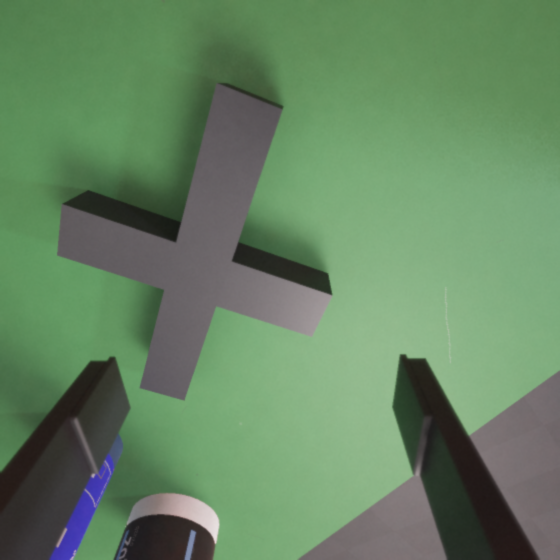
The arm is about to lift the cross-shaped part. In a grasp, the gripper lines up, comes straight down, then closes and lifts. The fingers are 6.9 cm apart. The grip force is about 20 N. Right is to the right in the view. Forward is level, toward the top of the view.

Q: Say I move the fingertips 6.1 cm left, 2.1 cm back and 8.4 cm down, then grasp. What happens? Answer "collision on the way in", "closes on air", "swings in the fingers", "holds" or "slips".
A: collision on the way in
